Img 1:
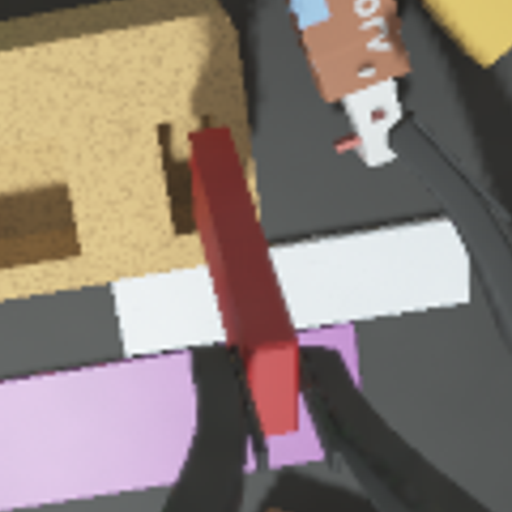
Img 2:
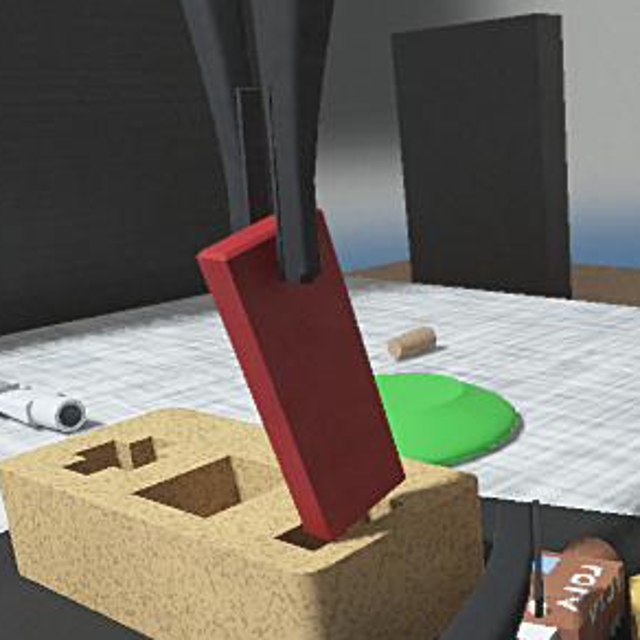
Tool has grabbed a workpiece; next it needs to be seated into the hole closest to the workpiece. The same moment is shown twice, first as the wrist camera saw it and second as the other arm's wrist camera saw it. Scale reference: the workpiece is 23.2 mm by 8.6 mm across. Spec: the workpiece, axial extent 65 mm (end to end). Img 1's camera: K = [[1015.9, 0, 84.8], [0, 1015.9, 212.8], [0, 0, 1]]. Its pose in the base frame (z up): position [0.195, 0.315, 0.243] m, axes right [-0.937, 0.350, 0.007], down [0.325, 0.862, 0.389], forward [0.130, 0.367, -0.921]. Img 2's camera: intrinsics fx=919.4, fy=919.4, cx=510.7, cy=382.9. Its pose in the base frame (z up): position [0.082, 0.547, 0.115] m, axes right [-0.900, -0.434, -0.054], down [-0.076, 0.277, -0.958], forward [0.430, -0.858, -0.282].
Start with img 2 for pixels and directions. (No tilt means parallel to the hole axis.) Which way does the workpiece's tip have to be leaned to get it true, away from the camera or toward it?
Toward
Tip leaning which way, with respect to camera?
Away from the camera.
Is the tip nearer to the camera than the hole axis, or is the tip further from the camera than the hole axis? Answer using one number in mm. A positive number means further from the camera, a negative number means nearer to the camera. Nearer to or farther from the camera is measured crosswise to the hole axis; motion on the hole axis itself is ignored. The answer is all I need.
-1.4
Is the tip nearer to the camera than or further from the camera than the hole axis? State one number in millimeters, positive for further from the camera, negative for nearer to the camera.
-1.4
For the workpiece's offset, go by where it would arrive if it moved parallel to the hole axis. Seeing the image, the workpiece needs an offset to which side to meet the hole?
The left
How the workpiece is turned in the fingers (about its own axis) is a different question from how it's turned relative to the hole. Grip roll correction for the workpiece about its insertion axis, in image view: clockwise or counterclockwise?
clockwise
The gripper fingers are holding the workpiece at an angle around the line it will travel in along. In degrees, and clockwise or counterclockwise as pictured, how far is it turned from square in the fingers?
7 degrees, counterclockwise
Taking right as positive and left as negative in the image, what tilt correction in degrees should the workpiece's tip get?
-11°
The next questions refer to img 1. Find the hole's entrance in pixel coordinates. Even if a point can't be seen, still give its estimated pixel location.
(193, 176)
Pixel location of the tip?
(210, 170)
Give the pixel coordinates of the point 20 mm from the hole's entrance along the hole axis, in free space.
(203, 211)
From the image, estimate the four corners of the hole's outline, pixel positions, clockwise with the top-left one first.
(155, 123), (213, 113), (229, 227), (173, 236)
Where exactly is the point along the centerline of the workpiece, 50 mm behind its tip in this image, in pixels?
(256, 332)
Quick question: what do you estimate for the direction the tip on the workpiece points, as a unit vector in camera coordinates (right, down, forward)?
[-0.07, -0.62, 0.78]
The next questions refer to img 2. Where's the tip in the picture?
(358, 507)
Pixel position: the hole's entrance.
(340, 520)
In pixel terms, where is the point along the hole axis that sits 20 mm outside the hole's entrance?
(330, 434)
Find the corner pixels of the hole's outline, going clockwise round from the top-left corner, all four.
(272, 538), (364, 492), (404, 503), (313, 552)
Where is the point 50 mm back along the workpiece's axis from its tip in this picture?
(285, 301)
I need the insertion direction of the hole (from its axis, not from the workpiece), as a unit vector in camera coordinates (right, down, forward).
[0.05, 0.96, 0.28]
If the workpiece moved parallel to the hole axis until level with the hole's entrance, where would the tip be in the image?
(359, 520)
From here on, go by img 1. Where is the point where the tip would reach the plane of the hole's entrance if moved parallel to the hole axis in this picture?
(208, 165)
